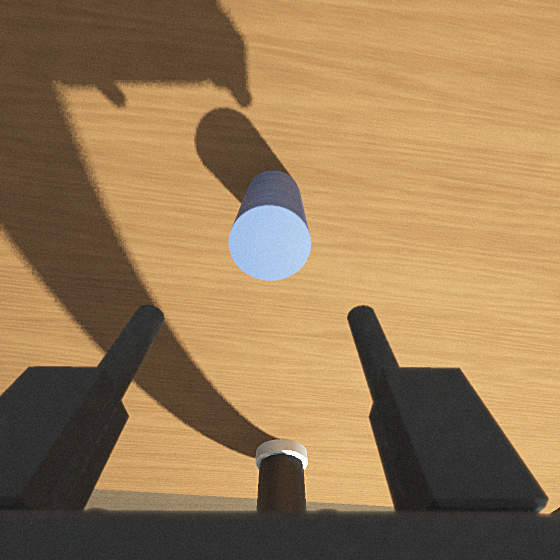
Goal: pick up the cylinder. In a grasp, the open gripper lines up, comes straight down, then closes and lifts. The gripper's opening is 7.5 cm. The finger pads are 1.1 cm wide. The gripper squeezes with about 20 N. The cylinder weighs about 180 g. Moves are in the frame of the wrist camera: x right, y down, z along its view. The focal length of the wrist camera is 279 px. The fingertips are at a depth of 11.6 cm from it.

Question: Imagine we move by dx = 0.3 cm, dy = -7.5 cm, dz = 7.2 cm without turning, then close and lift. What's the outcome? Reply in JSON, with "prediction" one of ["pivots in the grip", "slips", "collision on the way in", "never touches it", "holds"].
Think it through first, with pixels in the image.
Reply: Open fingertips: (214, 189) and (325, 189)
Their height above the table: 6.4 cm
Way in: clear.
The fingers overlap it by 3.6 cm from their tips.
They meet a corner or a slope.
That's too steep for friction to hold.
Answer: {"prediction": "slips"}
